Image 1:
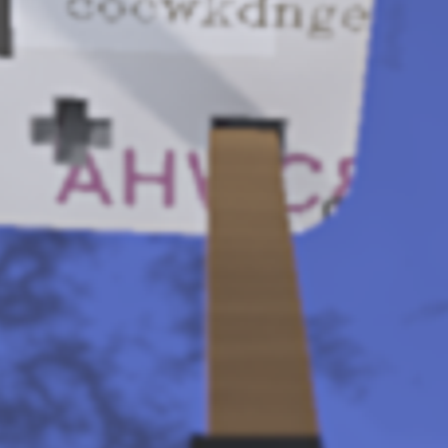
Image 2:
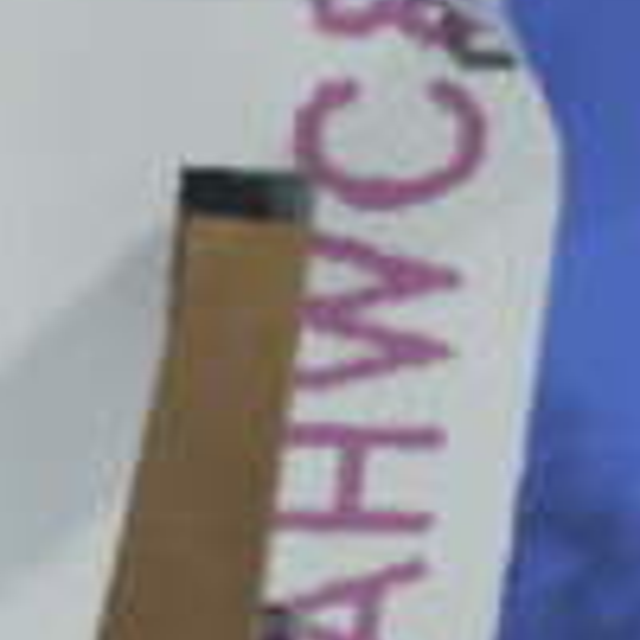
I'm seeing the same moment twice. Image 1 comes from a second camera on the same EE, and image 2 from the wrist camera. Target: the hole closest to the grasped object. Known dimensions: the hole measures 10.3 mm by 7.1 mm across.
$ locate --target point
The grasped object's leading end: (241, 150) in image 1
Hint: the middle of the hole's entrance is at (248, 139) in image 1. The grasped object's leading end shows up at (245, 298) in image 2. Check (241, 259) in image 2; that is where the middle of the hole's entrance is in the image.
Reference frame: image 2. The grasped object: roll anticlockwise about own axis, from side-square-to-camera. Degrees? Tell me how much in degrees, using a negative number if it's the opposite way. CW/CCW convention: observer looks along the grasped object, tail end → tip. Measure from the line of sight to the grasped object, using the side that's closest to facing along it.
5

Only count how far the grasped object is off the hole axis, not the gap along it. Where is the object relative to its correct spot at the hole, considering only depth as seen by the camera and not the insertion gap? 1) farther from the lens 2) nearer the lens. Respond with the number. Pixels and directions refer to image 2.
1

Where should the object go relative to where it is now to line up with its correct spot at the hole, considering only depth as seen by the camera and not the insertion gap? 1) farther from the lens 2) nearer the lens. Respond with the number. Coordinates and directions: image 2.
2

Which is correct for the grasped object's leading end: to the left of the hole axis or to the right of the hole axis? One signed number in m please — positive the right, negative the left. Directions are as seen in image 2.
-0.0002

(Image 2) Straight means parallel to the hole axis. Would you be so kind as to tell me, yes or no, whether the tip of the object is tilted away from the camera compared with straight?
Yes

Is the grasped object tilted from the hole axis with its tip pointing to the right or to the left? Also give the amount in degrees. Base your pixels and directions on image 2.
10° right

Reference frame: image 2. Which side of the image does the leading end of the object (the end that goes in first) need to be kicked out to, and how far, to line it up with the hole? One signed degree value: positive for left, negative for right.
10°
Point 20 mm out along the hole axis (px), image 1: (251, 230)
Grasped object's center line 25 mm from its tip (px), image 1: (247, 235)
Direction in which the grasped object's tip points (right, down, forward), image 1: [-0.02, -0.27, 0.96]
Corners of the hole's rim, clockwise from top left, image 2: (179, 166), (319, 170), (300, 349), (164, 346)
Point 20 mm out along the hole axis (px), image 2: (285, 464)
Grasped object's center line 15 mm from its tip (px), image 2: (217, 449)
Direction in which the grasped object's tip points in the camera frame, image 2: [0.18, -0.43, 0.88]
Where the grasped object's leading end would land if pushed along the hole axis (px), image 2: (240, 275)
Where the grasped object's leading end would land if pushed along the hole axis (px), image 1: (241, 139)

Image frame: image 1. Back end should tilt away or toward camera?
away

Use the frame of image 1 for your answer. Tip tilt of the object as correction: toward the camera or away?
As correction, the tip should be tilted 11° toward the camera.
